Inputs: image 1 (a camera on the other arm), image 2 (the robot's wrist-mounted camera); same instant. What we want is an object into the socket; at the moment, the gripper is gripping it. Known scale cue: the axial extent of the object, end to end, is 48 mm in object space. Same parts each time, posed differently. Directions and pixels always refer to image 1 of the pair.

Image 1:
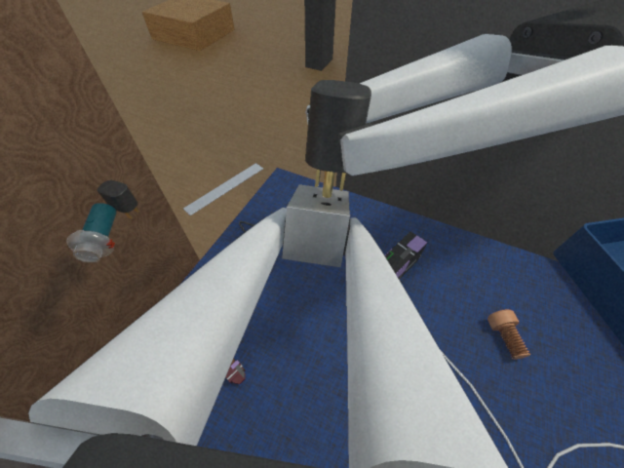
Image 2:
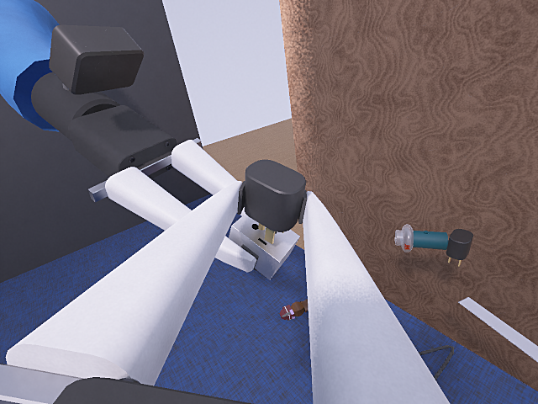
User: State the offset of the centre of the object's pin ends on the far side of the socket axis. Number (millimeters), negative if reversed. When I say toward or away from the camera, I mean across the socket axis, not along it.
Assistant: 4.5

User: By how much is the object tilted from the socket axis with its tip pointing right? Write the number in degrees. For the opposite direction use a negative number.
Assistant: 0

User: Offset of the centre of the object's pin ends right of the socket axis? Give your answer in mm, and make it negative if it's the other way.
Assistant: 0.0
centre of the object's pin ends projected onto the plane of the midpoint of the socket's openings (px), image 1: (327, 197)
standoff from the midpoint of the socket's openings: 3.6 mm

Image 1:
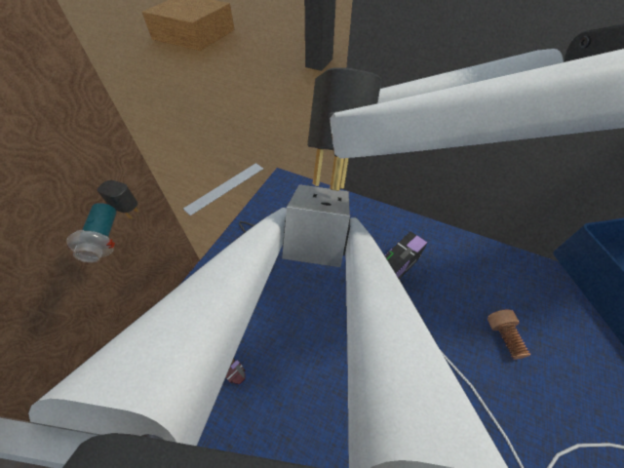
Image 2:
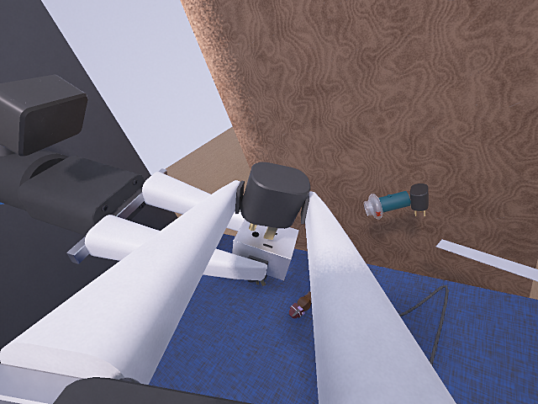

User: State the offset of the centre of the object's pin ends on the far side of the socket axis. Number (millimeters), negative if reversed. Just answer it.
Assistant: -2.8

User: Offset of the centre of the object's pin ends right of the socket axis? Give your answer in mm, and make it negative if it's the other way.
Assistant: 1.2
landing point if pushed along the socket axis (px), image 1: (328, 202)
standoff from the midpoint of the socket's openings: 7.1 mm

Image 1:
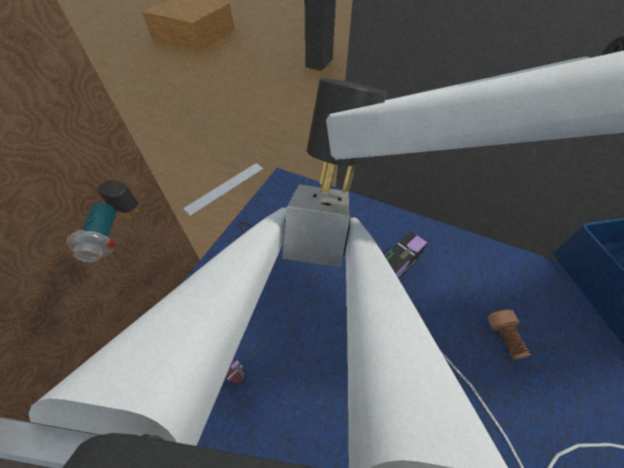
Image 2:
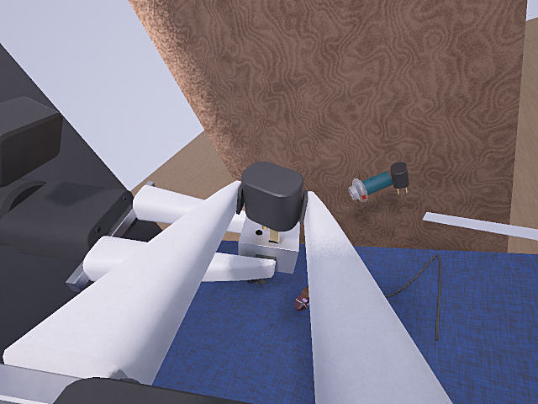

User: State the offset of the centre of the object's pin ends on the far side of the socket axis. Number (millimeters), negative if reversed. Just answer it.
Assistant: 3.4

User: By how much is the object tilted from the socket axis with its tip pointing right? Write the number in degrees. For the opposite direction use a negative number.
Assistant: -5

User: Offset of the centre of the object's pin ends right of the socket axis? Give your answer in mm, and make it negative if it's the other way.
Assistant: 0.9
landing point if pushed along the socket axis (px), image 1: (328, 198)
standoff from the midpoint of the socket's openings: 4.8 mm

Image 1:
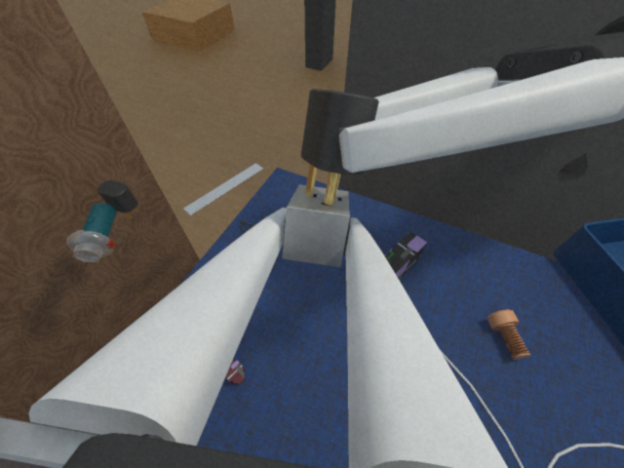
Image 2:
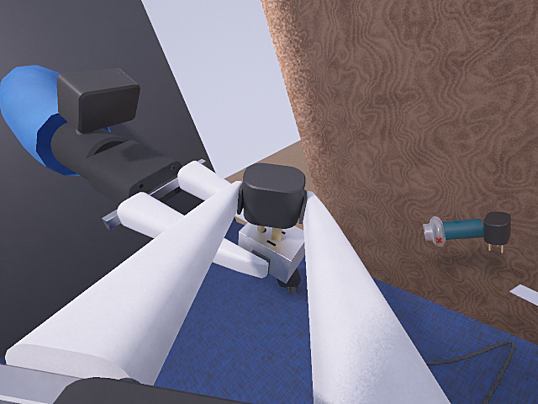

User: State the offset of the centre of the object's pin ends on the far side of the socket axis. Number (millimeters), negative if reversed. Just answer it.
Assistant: -1.2

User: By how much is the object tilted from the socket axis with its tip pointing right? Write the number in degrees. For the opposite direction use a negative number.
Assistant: -2

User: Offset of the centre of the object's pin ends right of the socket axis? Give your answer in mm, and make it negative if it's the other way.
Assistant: -1.4
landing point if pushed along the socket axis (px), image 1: (323, 200)
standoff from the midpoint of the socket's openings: 0.4 mm

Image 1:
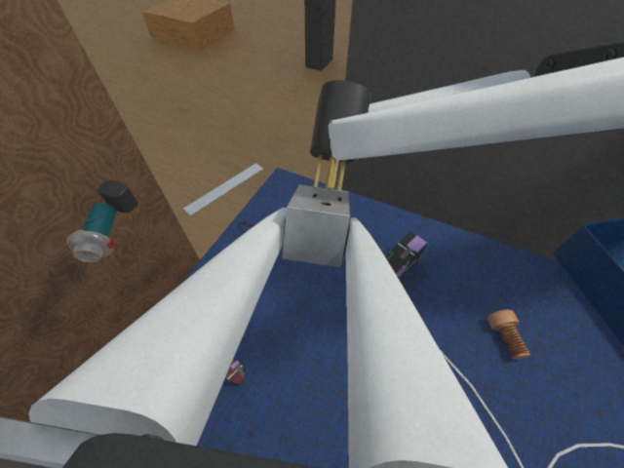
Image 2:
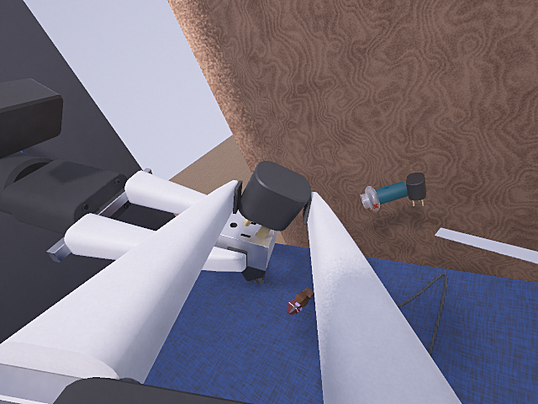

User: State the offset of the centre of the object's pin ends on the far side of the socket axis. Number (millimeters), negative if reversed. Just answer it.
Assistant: 9.0

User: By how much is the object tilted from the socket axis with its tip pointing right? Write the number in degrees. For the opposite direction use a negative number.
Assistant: -1
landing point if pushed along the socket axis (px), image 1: (327, 195)
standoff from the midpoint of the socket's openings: 3.2 mm
